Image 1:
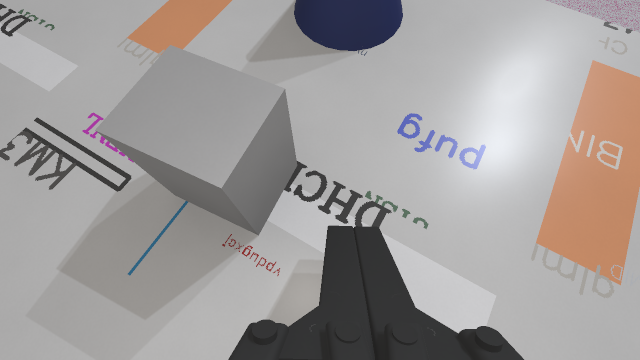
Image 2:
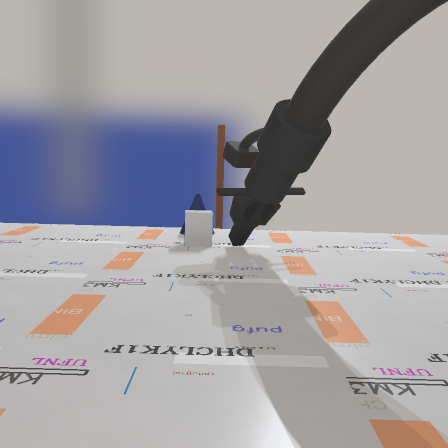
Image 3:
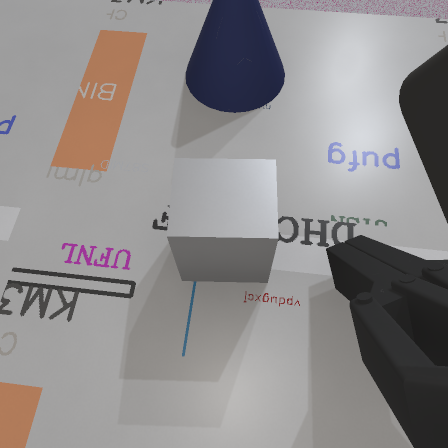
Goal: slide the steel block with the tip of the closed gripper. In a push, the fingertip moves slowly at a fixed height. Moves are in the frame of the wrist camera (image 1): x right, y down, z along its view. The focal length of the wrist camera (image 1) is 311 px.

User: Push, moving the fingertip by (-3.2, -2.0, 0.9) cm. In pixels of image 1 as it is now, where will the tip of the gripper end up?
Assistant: (262, 192)

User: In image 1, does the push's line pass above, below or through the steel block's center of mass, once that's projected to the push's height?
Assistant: Through it

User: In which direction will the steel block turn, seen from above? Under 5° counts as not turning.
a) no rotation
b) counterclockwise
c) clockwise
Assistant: a
